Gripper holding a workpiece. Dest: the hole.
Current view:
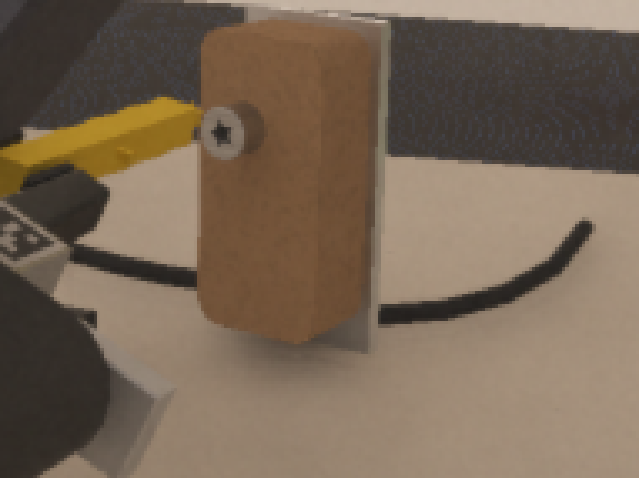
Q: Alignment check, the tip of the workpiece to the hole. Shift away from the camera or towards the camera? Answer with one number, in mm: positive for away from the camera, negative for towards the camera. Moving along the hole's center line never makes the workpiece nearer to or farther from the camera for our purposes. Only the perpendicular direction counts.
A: 1.5
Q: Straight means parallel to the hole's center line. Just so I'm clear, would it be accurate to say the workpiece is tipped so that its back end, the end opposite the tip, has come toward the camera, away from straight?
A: Yes
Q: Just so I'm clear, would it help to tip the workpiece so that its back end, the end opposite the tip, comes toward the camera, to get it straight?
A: No
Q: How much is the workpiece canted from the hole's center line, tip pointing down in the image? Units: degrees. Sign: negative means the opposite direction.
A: -3
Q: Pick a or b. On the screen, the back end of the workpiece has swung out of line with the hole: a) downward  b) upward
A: a
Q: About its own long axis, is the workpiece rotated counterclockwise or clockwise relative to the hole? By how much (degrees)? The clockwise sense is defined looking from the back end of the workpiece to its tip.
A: Can't tell exactly from this view: probably between 24° clockwise and 18° counterclockwise. A closer look or another angle would help.
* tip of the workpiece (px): x=194, y=114
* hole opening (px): x=221, y=134
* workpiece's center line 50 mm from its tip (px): x=72, y=157
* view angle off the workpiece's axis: 32°
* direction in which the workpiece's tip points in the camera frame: [0.34, -0.22, 0.92]
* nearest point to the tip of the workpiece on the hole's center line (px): x=197, y=141
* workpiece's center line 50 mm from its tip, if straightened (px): x=47, y=153
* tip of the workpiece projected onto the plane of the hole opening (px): x=219, y=108
